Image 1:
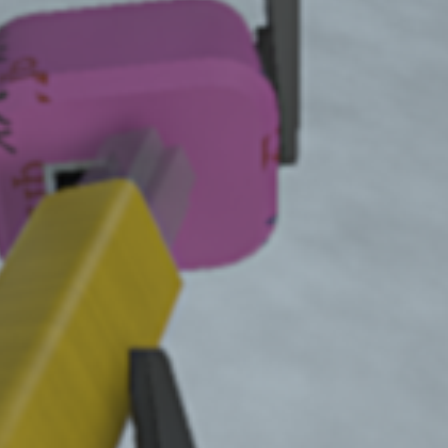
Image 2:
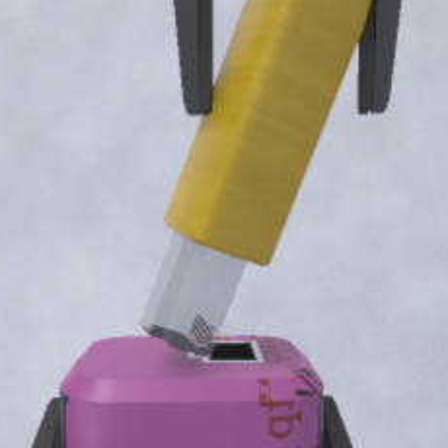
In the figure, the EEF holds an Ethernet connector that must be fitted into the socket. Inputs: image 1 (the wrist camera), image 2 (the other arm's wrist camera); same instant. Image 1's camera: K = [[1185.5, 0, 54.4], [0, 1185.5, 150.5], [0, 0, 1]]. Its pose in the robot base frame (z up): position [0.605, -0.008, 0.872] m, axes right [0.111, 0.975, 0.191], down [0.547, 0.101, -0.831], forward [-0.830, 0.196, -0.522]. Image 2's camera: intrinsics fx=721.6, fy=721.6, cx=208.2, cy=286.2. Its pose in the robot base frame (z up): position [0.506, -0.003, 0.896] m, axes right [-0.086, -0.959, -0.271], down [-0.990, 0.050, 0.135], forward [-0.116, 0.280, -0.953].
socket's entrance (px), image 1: [85, 207]
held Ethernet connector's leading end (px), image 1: [149, 168]
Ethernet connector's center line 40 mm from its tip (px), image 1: [36, 395]
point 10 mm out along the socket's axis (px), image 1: [88, 254]
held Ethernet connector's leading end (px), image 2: [176, 339]
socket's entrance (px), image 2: [231, 351]
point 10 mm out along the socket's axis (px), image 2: [231, 289]
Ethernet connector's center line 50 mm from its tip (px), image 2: [303, 11]
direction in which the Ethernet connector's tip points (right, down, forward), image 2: [-0.36, 0.93, 0.12]
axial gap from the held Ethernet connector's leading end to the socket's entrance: 3.6 mm
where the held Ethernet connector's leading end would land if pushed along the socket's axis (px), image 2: [176, 363]
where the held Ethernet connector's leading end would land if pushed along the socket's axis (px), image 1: [146, 153]

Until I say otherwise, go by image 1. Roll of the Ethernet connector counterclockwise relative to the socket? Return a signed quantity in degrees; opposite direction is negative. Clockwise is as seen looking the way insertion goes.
20

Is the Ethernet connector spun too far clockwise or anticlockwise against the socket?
anticlockwise

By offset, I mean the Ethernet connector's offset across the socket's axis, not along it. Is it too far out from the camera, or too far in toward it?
Too far in toward the camera, 7.1 mm.

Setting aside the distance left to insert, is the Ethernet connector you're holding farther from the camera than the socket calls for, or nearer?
Nearer

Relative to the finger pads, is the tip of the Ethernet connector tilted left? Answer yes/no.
no

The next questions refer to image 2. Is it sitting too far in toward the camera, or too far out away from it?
Too far in toward the camera

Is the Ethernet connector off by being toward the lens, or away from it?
Toward the lens, 7.4 mm.
